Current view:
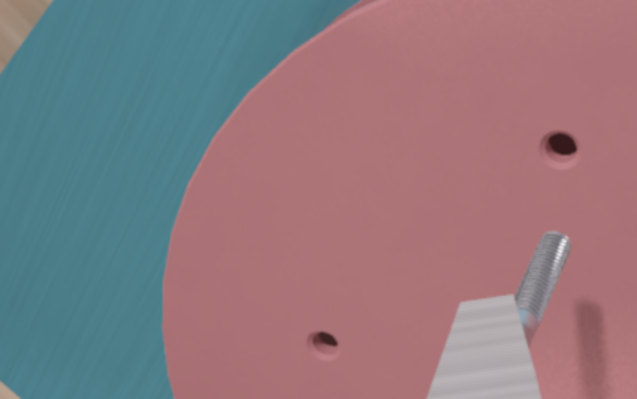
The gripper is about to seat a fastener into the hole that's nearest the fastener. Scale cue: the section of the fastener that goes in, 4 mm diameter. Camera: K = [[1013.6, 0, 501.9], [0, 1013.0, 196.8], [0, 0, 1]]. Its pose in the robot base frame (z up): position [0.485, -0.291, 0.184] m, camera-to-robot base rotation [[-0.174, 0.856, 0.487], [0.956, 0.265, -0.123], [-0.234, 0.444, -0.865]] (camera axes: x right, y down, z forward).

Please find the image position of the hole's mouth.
(560, 150)

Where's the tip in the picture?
(556, 243)

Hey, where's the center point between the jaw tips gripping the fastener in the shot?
(502, 368)

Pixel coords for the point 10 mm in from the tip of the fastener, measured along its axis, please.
(533, 295)

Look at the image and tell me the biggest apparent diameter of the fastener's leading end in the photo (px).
32

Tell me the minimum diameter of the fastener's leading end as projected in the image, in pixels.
24

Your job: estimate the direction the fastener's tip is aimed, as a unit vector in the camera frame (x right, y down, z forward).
[0.31, -0.58, 0.76]

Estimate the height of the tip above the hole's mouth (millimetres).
11

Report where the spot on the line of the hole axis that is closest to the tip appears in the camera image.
(543, 186)

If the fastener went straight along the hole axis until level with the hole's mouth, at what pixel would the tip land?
(571, 203)

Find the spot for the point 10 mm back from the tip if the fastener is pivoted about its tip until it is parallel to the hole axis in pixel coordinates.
(539, 285)

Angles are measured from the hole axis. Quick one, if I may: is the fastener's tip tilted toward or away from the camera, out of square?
Toward

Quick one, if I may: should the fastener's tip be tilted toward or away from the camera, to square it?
Away

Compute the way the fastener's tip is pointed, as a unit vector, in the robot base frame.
[-0.18, 0.05, -0.98]

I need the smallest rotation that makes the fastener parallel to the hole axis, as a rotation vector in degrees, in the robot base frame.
[-3, -10, 0]

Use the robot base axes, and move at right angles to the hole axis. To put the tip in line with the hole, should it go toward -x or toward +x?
-x

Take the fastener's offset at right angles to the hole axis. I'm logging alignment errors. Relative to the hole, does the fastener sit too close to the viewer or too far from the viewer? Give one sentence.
It sits too far from the viewer.
